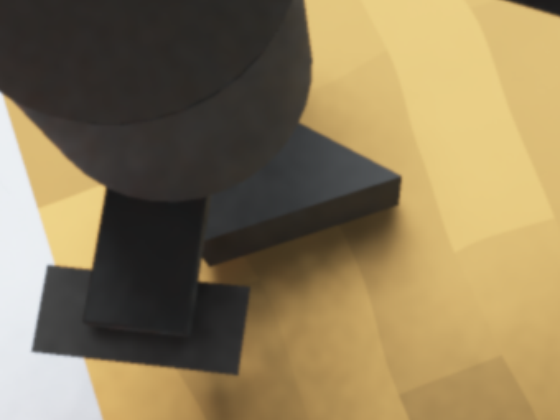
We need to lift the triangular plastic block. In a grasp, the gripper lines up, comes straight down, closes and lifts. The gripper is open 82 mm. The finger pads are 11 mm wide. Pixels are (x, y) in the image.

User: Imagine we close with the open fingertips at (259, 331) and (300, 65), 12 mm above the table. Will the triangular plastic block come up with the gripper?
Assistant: Yes.
